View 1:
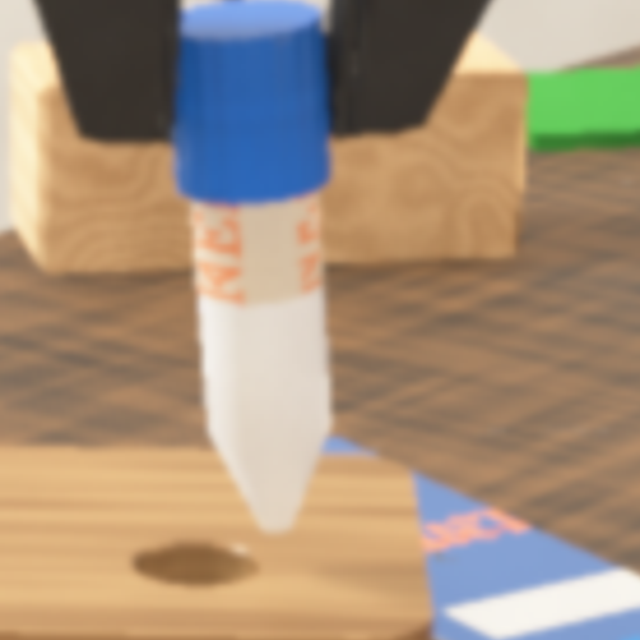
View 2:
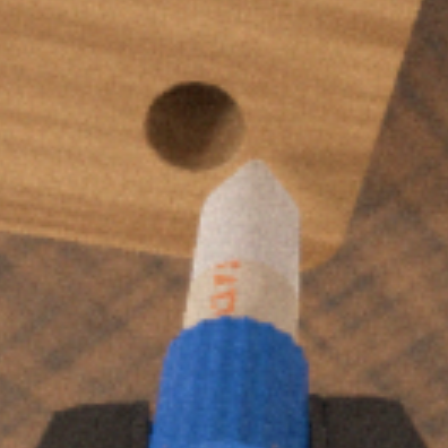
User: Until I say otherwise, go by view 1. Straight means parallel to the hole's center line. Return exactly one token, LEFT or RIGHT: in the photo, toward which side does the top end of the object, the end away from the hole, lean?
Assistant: LEFT
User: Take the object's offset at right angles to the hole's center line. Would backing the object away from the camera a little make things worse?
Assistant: No
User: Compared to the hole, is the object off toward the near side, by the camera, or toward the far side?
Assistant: Toward the near side, 1.3 mm.
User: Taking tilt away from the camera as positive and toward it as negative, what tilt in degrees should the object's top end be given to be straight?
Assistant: +3°
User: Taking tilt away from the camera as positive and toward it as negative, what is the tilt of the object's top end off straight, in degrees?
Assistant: -3°
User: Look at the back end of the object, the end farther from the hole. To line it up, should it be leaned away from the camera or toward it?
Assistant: Away
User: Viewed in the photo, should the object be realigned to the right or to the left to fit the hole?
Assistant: Left
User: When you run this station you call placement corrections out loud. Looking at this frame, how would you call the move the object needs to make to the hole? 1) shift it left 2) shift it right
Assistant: 1
